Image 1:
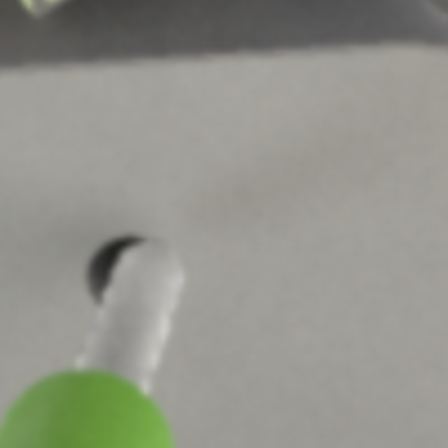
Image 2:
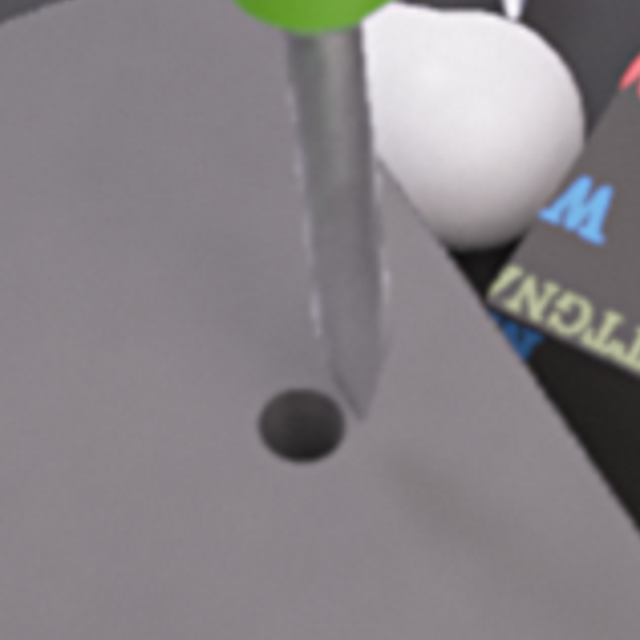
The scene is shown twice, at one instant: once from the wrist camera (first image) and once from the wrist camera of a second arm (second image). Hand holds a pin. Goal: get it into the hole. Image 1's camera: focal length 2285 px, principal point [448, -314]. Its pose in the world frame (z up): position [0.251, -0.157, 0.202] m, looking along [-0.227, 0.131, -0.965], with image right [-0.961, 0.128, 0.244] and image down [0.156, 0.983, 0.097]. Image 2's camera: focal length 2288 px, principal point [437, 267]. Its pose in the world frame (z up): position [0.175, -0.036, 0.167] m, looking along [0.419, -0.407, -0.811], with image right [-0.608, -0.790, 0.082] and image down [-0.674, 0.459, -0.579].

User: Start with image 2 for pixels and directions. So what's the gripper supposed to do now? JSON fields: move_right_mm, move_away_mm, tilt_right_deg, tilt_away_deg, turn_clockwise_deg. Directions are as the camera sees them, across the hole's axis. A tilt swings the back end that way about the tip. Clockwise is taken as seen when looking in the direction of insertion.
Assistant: {"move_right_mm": -4.2, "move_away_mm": 0.3, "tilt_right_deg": 8, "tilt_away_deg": -12, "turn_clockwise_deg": 0}
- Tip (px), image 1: [162, 240]
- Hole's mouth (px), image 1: [126, 274]
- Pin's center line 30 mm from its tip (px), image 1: [105, 399]
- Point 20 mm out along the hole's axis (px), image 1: [157, 373]
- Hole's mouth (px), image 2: [302, 425]
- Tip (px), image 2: [362, 418]
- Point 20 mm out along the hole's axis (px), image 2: [312, 264]
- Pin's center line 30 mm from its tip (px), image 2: [329, 83]
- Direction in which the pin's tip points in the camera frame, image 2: [0.05, 0.74, 0.67]
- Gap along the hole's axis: 2.2 mm
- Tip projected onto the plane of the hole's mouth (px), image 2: [360, 434]
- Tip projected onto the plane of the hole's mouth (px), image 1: [158, 230]

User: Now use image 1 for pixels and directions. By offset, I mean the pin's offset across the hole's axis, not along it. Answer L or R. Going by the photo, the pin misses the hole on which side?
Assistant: R

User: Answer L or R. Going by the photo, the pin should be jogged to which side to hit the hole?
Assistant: L

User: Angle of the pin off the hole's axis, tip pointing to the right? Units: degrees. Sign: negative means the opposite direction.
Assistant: 13.5
